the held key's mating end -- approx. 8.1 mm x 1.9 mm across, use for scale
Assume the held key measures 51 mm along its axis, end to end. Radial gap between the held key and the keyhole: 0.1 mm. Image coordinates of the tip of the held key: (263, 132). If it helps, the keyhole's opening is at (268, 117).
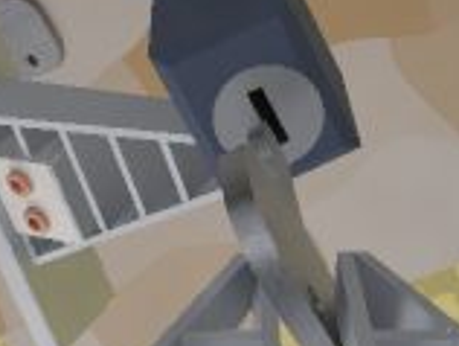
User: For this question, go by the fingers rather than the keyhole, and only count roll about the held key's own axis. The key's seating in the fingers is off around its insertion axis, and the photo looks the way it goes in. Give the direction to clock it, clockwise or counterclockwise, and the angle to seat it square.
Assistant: clockwise, 30.2°
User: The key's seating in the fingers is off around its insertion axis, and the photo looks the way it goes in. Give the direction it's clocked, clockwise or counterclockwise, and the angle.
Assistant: counterclockwise, 30.2°
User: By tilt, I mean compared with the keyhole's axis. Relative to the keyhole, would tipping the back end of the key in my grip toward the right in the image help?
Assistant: No
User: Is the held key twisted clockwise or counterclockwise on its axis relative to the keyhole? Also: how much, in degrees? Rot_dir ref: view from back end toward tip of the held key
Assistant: Counterclockwise, 2.9°
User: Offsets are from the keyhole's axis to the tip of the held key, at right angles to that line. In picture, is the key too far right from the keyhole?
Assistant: No
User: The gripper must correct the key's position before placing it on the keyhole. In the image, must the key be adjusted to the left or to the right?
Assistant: To the right
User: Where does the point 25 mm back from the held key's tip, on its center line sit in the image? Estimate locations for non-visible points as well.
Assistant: (282, 216)
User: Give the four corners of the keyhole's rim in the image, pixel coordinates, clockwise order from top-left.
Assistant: (246, 93), (261, 86), (290, 140), (275, 147)
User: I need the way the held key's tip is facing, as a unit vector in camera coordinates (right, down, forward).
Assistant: [-0.05, -0.39, 0.92]
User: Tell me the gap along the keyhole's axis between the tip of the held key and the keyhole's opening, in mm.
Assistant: 2.1 mm
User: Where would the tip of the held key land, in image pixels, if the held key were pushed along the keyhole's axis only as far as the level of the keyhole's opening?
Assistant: (262, 125)
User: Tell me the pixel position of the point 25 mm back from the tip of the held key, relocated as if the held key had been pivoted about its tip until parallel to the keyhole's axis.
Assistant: (274, 219)
